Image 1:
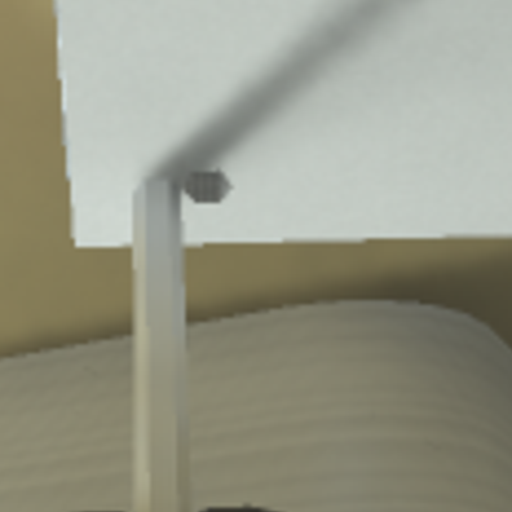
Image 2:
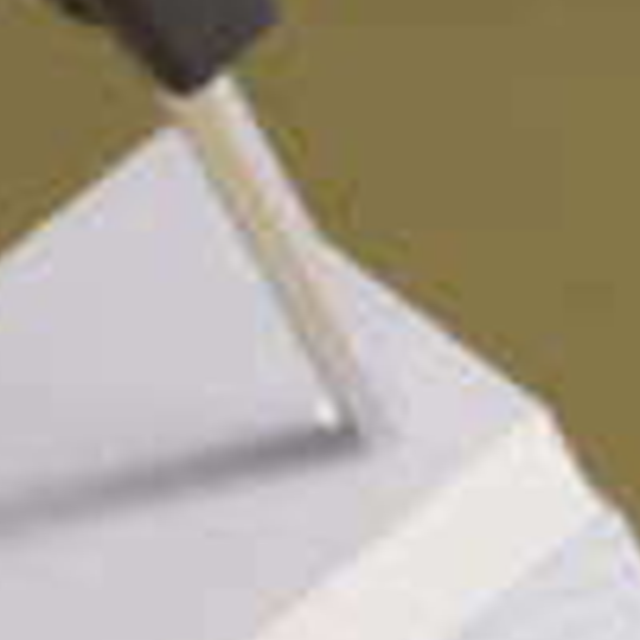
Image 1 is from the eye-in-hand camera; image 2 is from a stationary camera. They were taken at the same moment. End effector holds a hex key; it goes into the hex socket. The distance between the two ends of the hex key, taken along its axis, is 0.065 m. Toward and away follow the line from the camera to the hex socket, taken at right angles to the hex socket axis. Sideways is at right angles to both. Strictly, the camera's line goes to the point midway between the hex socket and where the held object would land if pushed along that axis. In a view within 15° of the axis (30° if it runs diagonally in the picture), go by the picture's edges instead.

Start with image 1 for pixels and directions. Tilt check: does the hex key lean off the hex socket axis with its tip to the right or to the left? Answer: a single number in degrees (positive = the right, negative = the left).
0.0
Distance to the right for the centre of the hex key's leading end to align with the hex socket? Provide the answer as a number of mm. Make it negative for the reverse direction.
4.2
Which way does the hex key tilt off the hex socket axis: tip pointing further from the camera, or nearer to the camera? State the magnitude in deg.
0.0°
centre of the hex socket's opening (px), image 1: [207, 187]
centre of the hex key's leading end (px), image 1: [156, 190]
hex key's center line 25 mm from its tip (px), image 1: [162, 436]
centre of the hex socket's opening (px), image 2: [347, 402]
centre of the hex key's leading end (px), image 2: [386, 428]
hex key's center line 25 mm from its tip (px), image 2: [215, 124]
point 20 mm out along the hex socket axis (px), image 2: [211, 161]
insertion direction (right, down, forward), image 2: [0.35, 0.63, 0.69]
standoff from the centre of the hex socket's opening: 0.1 mm
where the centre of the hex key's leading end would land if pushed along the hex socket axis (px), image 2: [387, 430]
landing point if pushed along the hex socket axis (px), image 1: [156, 189]
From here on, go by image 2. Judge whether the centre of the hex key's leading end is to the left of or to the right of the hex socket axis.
right
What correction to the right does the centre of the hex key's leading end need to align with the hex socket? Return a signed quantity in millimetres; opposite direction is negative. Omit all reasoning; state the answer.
-1.2
